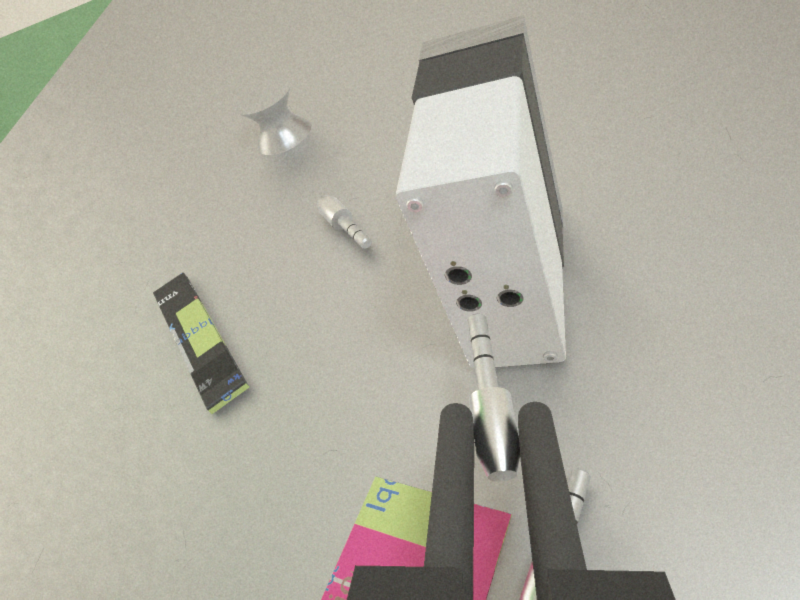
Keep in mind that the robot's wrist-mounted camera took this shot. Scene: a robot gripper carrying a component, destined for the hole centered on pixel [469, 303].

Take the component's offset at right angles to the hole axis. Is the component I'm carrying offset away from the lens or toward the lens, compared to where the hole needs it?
It's offset toward the lens.
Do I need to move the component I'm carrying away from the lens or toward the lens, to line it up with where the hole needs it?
I need to move it away from the lens.
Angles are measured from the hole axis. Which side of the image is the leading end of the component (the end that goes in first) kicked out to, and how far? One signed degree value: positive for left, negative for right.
10.9°
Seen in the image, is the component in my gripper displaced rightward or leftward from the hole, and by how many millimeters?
Rightward, 3.0 mm
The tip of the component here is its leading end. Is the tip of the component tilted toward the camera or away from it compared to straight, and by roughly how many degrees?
Toward the camera, 3.6°
